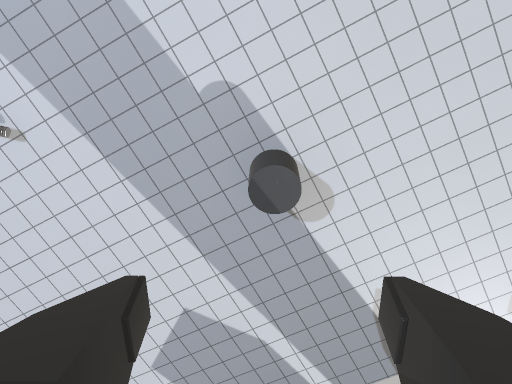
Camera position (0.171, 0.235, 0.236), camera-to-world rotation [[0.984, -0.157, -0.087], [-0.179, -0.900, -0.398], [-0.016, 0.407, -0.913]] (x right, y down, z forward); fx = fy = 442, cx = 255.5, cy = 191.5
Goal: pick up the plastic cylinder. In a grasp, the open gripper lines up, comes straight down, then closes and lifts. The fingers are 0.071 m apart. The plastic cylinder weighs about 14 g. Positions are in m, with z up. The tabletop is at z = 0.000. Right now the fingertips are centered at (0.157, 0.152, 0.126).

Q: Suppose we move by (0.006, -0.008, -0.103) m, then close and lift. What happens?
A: It's held firmly, and lifts cleanly.
